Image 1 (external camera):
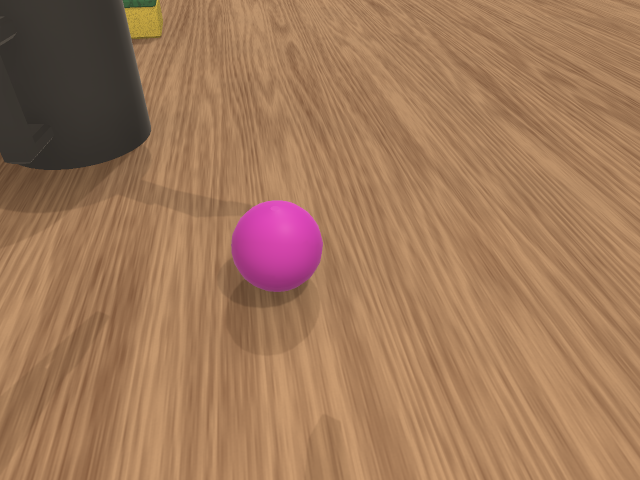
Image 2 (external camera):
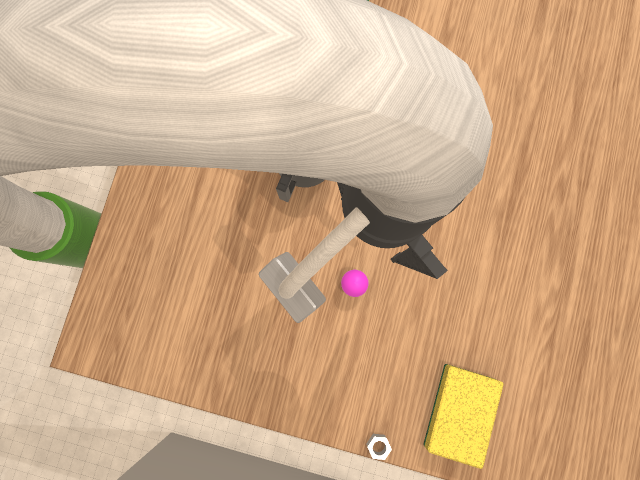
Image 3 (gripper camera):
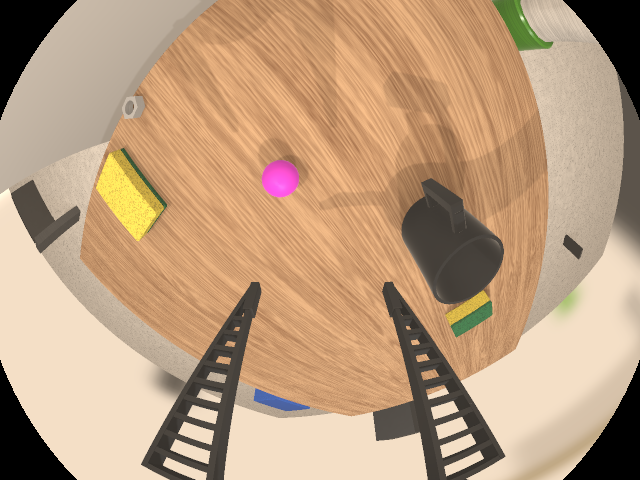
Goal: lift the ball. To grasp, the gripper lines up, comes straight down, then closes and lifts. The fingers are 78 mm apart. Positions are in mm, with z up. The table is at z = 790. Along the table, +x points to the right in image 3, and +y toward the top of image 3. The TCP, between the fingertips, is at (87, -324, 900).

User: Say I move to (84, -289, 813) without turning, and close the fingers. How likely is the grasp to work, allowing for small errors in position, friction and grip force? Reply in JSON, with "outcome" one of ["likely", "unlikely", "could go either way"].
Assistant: {"outcome": "unlikely"}

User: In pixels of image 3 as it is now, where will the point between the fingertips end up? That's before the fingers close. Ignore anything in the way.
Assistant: (317, 187)
